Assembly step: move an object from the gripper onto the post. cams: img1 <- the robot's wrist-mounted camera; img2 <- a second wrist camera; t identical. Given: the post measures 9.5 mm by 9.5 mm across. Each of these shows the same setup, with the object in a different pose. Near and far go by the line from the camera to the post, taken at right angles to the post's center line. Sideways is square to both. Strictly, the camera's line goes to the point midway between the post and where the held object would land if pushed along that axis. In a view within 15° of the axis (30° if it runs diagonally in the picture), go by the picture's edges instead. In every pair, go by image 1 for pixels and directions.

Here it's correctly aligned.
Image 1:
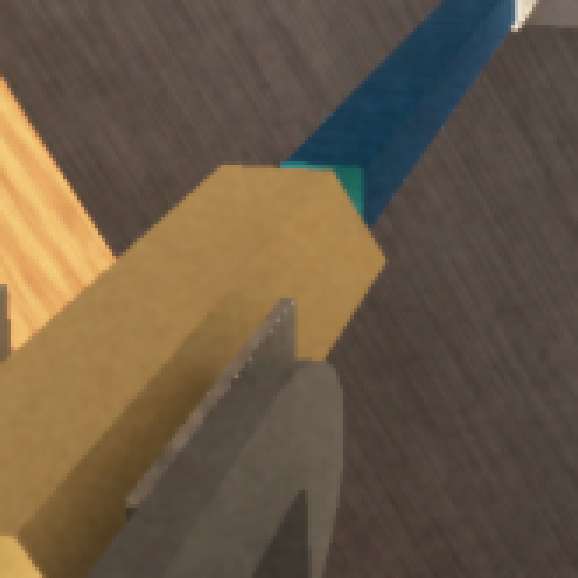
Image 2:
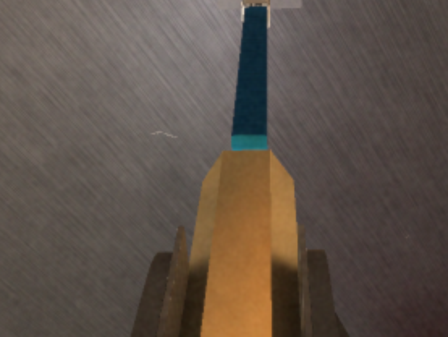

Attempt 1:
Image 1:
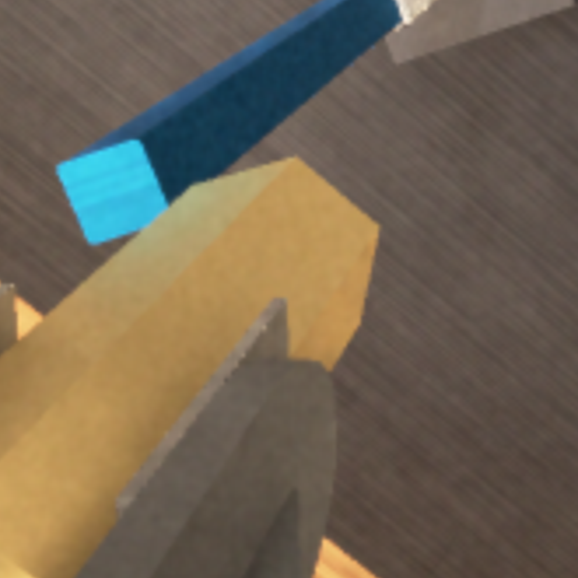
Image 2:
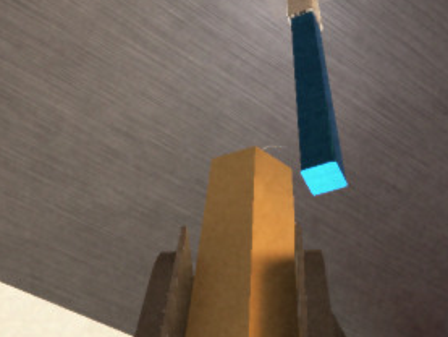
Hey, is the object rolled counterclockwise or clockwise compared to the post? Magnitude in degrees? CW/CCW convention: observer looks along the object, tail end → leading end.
2.3° clockwise
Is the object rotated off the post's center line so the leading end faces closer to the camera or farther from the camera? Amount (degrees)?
2.4° closer
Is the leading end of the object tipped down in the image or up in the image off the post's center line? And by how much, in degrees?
1.4° up
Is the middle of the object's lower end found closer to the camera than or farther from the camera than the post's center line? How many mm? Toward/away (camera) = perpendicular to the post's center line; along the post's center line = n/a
10.7 mm closer

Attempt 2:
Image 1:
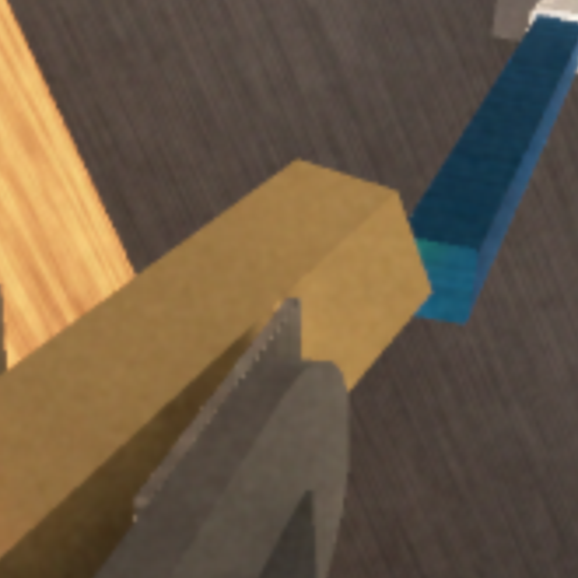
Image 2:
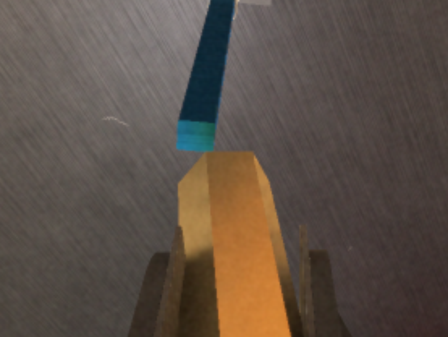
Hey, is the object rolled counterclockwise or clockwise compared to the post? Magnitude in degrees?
2.3° clockwise
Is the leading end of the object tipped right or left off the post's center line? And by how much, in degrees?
8.9° right
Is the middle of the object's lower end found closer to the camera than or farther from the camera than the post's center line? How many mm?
2.7 mm closer
